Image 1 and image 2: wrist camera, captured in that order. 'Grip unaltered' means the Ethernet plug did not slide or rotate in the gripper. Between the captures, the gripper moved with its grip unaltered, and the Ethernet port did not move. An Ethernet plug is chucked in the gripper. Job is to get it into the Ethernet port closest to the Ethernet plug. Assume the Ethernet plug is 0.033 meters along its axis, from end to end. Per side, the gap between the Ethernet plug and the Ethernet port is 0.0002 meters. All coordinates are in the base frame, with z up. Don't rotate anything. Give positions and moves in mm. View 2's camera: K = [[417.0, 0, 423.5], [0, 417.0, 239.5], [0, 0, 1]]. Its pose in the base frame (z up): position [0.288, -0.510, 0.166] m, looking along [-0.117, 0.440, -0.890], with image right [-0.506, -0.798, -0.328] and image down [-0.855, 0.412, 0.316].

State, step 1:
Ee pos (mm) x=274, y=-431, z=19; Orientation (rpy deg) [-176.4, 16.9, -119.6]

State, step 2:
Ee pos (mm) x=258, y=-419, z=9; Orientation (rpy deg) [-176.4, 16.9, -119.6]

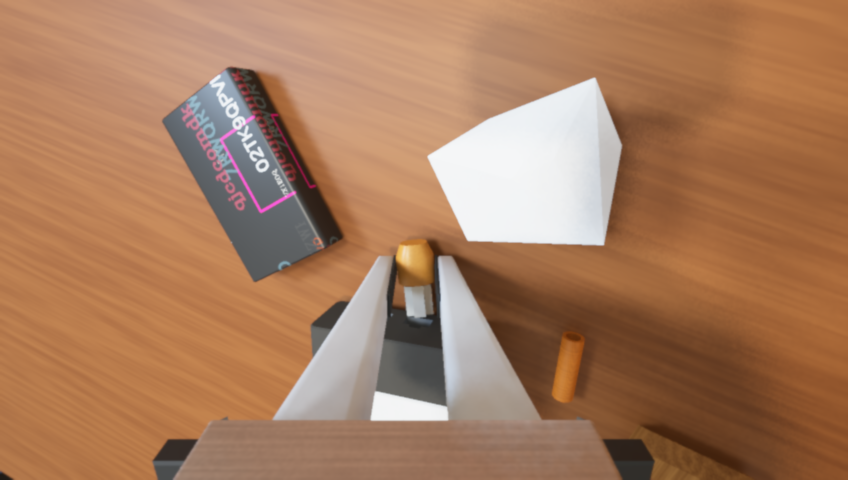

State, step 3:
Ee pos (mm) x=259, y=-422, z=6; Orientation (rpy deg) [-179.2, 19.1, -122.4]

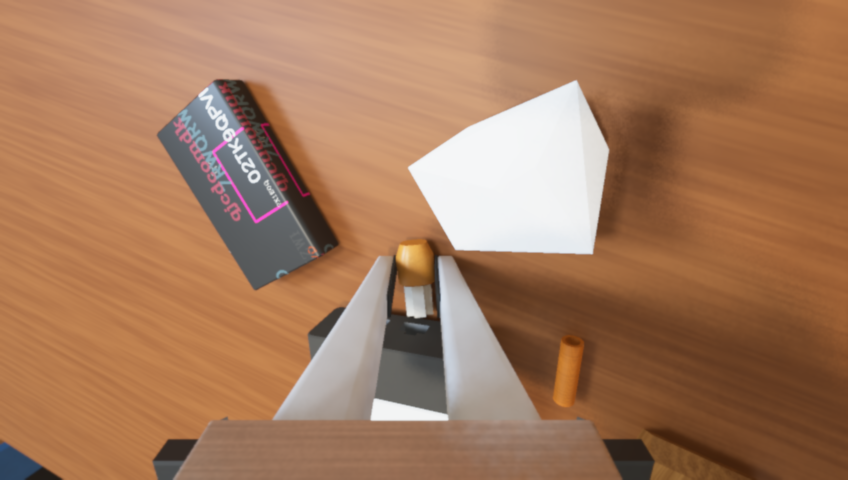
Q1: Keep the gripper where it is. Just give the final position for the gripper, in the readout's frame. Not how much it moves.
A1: x=259, y=-422, z=6
